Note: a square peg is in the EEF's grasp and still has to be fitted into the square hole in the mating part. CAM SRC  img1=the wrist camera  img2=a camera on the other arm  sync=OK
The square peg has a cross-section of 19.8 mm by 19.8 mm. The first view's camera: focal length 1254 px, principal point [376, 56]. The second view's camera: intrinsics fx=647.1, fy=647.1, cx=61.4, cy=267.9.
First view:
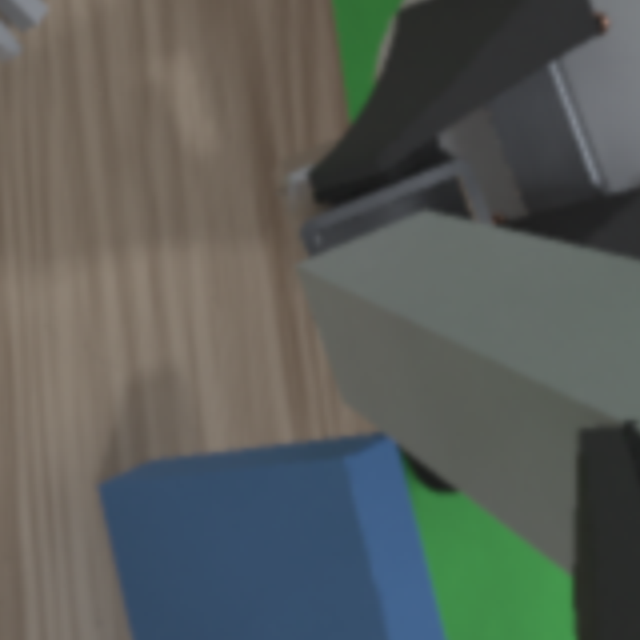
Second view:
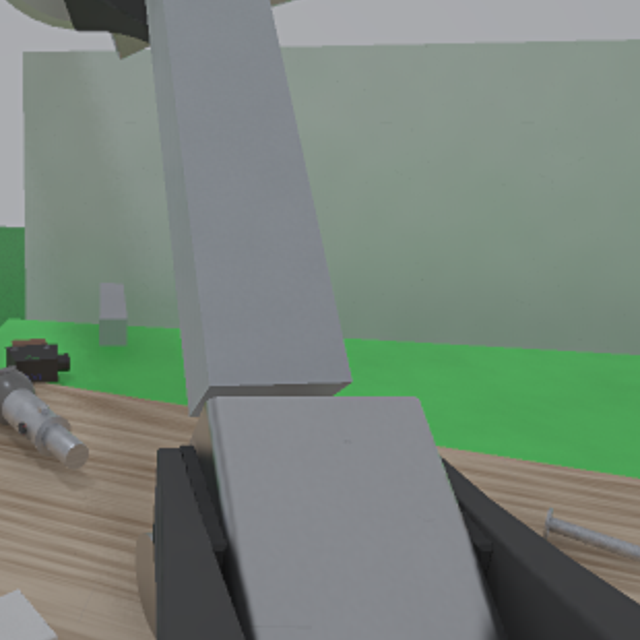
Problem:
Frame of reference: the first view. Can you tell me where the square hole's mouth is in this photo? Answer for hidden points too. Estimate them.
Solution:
[415, 275]

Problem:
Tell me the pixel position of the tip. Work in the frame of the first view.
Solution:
[384, 304]

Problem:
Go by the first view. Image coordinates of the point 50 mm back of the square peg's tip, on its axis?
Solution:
[552, 384]

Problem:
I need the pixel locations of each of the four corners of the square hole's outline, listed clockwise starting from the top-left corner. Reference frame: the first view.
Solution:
[317, 234], [457, 177], [510, 315], [372, 373]

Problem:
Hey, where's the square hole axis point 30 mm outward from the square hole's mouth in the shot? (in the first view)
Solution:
[451, 325]

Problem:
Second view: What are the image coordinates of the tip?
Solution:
[263, 401]

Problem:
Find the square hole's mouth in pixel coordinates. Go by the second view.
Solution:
[286, 440]

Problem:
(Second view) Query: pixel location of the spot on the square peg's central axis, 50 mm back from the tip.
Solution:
[222, 134]

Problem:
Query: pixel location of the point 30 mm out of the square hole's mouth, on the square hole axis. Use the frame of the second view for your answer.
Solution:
[247, 268]

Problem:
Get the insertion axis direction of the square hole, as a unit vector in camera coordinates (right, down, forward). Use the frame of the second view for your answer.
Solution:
[0.00, 0.79, -0.62]

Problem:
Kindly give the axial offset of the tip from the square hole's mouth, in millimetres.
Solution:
8.8 mm

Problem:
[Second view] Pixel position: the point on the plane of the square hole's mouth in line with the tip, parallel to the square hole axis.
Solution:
[275, 456]

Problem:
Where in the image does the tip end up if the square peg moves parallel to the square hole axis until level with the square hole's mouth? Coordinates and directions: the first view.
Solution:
[377, 290]

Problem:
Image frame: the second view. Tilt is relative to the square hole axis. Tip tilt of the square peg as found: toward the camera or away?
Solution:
As found, the tip is tilted 13° away from the camera.

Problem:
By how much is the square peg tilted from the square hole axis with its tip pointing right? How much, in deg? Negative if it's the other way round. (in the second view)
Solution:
-3

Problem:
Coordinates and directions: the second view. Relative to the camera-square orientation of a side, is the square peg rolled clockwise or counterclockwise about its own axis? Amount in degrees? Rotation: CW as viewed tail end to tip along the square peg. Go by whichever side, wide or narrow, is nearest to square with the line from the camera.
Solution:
counterclockwise, 16°

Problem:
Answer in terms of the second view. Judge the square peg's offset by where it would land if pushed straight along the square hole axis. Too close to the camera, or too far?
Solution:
Too far.

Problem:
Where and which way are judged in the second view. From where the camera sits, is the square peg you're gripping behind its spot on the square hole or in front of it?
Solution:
Behind

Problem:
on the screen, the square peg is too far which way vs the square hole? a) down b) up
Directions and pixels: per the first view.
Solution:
a

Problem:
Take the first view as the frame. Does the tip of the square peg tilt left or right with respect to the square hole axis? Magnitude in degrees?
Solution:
left, 12°
